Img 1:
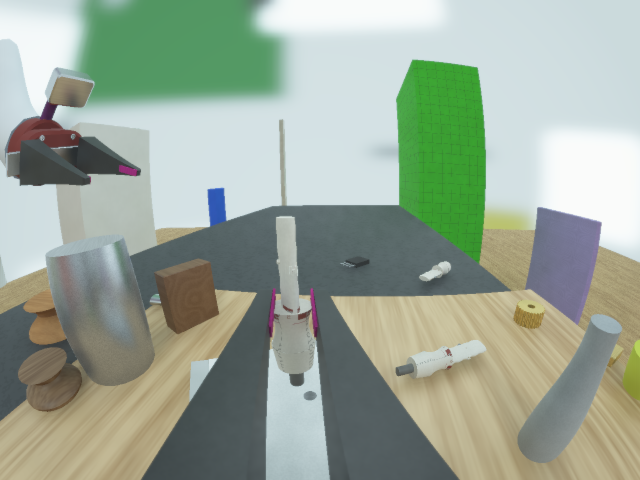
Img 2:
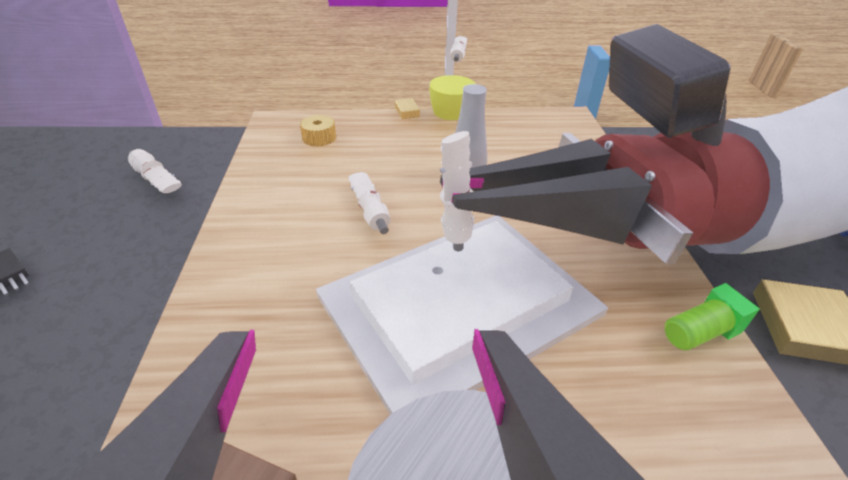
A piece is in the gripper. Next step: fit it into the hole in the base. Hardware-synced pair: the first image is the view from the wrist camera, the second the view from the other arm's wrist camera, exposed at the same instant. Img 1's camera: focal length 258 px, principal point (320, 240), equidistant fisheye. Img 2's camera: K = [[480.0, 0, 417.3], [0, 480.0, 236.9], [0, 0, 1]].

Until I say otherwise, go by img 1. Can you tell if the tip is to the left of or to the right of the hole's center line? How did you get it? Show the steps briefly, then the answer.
Tip at (297, 382), hole at (310, 395)
Gap along the axis ≈ 18.6 mm
Pushed straight in, it lands at (300, 410)
Its miss has a component of 10.9 px to the left
Scale that way ≈ 2.19 px/mm
Offset = 10.9 / 2.19 = 5.0 mm
Answer: left
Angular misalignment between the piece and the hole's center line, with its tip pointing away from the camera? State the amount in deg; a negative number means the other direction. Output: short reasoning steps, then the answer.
Tip at (297, 382)
50 mm back along its center line: (287, 262)
If it were straight, that would be at (287, 266)
The difference has a component of 4.4 px further from the camera
At about 0.96 px/mm, that's 4.4 / 0.96 = 4.6 mm
Its top leans asin(4.6 / 50) = 5° that way, so its tip points nearer to the camera
Answer: -5
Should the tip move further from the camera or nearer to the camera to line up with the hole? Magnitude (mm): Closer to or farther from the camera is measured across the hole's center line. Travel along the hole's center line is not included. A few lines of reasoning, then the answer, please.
Img 1: tip at (297, 382), hole at (310, 395)
Img 2: tip at (458, 248), hole at (437, 270)
Let g be the gap along the axis, d the offset away from img 1's camera, and s the offset to the right in img 1
s ≈ -5.0 mm
In img 1 it looks 6.0 mm out along the axis: 0.68 g + 0.74 d + 0.02 s = 6.0
In img 2 it looks 12.1 mm out along the axis: 0.71 g - 0.25 d + 0.66 s = 12.1
Solving: g = 18.6 mm, d = -8.8 mm
Answer: further, 8.8 mm
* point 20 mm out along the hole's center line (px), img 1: (307, 365)
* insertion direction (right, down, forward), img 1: [0.03, 0.97, 0.23]
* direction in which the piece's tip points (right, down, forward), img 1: [0.04, 0.99, 0.14]
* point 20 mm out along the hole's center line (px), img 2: (439, 243)
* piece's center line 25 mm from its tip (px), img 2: (457, 210)
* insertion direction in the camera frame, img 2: [-0.01, 0.76, 0.66]
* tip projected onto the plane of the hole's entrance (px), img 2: (456, 273)
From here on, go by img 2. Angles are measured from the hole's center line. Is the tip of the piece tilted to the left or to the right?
The tip is tilted to the right.
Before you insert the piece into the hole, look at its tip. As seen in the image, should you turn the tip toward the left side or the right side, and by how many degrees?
The left side, 5 degrees
